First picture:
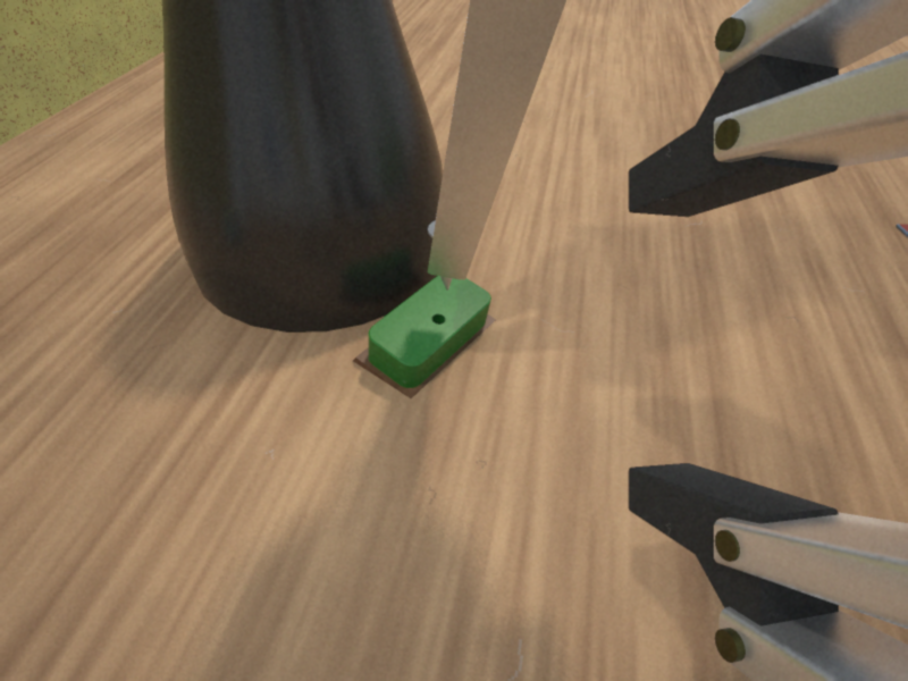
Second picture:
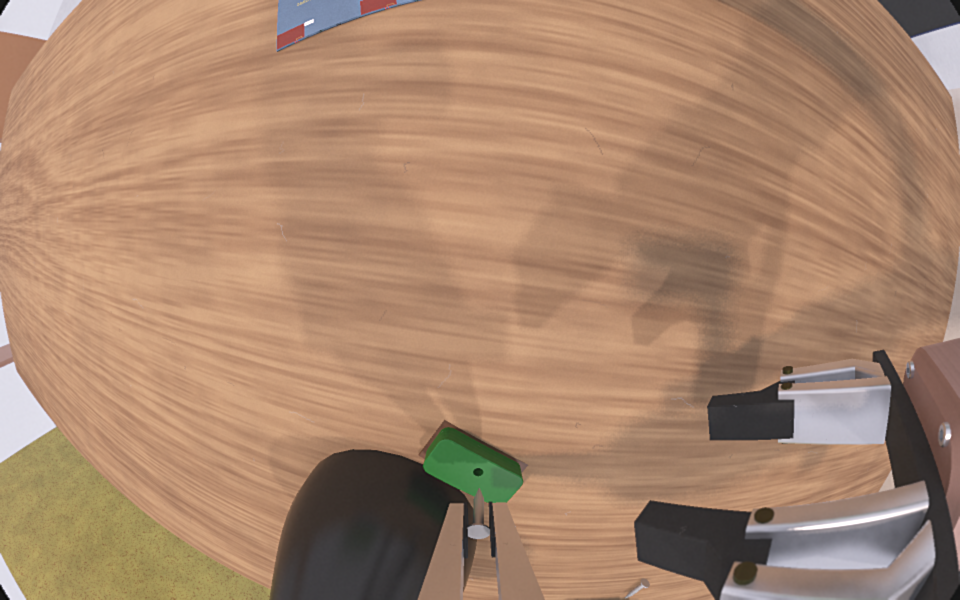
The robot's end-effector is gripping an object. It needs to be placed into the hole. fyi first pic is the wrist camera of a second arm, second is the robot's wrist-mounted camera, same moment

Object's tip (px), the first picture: x=447, y=290
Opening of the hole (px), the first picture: x=438, y=319
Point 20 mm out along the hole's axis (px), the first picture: x=444, y=280
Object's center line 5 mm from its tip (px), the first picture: x=446, y=279
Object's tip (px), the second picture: x=479, y=488
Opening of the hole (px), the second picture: x=478, y=472
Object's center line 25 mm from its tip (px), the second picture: x=478, y=529
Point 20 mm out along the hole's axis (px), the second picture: x=478, y=495
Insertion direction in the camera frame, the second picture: [-0.01, -0.11, 0.99]
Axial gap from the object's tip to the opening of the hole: 16.2 mm
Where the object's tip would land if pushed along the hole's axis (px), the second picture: x=479, y=469
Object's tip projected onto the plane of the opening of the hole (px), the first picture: x=442, y=320
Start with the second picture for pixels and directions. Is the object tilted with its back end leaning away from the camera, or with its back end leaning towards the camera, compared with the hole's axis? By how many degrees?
Away, 9 degrees
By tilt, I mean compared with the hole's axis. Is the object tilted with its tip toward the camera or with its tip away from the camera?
It's tilted 9° with its tip toward the camera.
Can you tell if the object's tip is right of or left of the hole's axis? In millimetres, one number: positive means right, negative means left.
0.4
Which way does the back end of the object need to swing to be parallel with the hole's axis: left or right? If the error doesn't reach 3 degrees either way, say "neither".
neither
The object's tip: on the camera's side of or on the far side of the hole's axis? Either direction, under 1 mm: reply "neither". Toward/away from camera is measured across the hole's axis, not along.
Camera's side
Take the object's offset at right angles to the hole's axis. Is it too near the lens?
Yes
